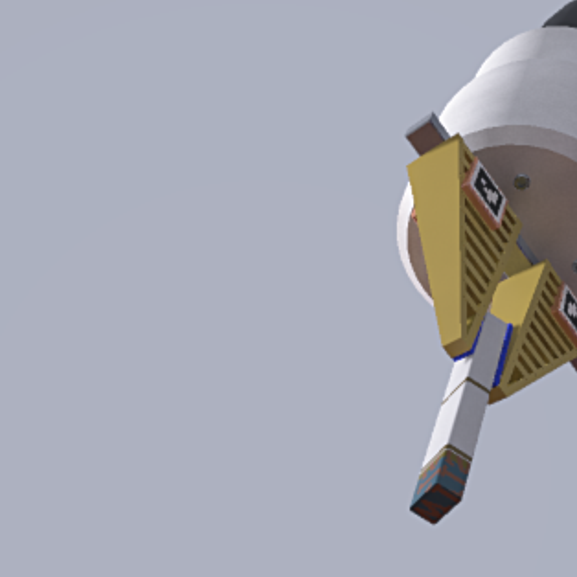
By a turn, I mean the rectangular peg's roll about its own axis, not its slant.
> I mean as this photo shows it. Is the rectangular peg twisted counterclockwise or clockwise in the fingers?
counterclockwise
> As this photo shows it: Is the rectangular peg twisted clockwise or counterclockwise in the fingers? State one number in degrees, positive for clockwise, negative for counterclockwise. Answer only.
-21
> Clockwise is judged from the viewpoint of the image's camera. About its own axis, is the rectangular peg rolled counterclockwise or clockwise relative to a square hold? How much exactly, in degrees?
counterclockwise, 21°
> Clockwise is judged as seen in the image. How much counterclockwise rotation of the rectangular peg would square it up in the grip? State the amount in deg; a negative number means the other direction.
-21
